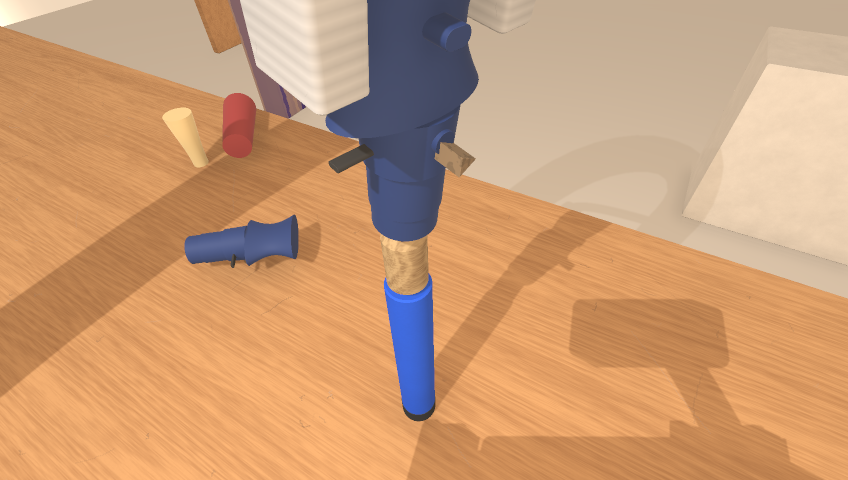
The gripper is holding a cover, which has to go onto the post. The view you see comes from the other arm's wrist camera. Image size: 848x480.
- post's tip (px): (403, 229)
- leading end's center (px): (404, 216)
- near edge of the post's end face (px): (404, 241)
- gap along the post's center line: 6.7 mm
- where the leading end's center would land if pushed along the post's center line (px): (406, 233)
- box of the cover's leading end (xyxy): [371, 192, 437, 242]

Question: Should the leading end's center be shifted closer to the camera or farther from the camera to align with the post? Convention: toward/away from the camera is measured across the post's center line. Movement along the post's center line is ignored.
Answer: farther

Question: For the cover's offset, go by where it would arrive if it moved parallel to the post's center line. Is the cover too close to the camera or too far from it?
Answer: Too close
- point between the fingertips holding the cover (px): (409, 41)

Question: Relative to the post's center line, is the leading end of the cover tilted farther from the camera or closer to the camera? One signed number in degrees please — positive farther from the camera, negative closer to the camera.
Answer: 6

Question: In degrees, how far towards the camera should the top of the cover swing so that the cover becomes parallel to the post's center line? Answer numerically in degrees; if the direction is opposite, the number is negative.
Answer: -6

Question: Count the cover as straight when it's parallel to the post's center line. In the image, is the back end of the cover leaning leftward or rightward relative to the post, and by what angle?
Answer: Rightward, 4°
